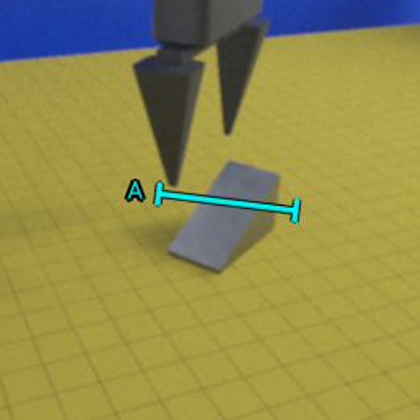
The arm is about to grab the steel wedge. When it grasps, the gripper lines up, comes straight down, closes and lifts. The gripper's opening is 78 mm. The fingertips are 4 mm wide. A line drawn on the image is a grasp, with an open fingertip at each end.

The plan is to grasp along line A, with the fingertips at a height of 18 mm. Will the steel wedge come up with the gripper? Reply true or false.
true
